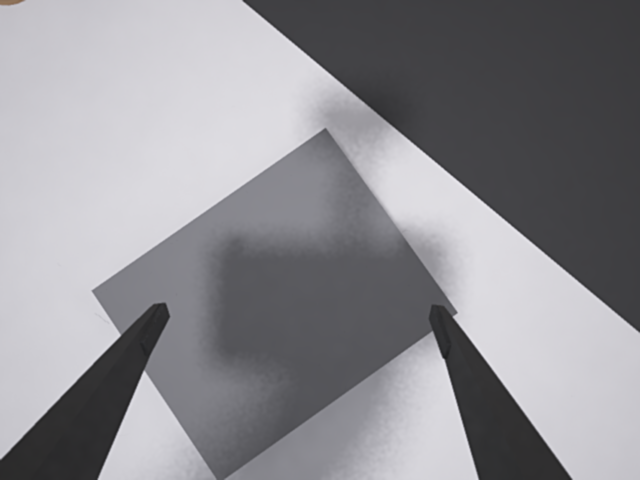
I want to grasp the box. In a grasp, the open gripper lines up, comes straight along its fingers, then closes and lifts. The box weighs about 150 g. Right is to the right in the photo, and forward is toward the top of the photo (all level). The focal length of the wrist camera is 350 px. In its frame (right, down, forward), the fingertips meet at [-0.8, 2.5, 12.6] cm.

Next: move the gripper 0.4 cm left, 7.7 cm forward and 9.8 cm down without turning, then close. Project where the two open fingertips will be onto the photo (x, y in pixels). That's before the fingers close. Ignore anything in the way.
[230, 166] and [375, 166]

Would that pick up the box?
No
